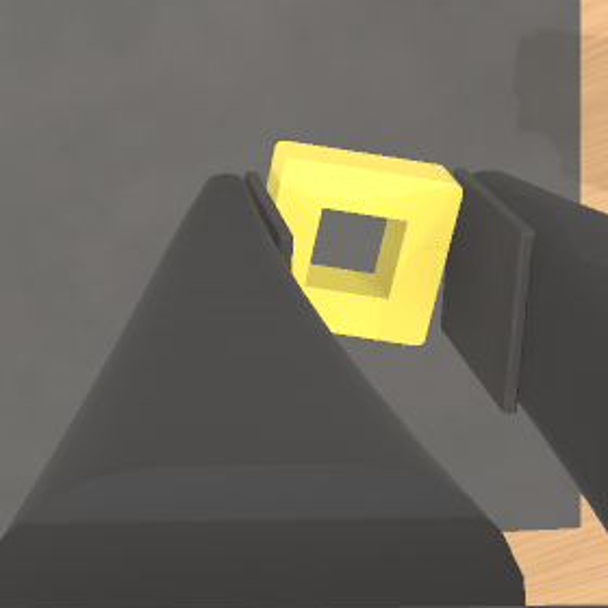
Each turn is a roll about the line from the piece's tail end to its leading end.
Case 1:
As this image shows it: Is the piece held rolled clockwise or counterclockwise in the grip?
clockwise

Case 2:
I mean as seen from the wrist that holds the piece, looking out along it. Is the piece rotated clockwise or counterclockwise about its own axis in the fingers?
clockwise

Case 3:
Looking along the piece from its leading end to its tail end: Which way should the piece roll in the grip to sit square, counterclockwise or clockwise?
clockwise

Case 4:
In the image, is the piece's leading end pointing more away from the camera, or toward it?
away

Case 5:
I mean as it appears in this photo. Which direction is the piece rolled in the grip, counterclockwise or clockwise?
clockwise
